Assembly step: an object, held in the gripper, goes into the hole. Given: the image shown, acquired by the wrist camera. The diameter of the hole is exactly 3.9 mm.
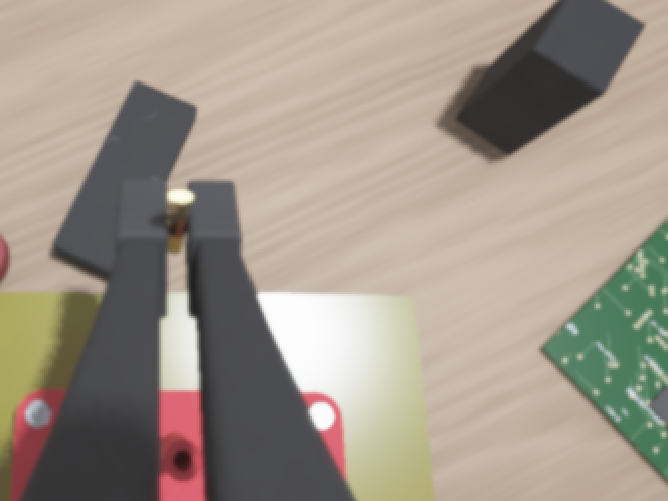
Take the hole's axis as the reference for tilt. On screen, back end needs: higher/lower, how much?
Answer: Higher, 2°

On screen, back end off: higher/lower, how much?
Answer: Lower, 2°

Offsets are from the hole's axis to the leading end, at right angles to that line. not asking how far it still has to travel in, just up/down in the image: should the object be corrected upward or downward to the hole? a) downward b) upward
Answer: a

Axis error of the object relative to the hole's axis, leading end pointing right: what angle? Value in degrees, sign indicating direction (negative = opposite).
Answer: 1
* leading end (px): (174, 246)
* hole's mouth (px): (182, 460)
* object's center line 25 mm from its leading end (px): (176, 226)

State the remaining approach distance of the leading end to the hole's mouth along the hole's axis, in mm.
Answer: Can't tell exactly when looking along the axis: about 0 to 16 mm. A look from the side would help.
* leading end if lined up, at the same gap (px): (183, 461)
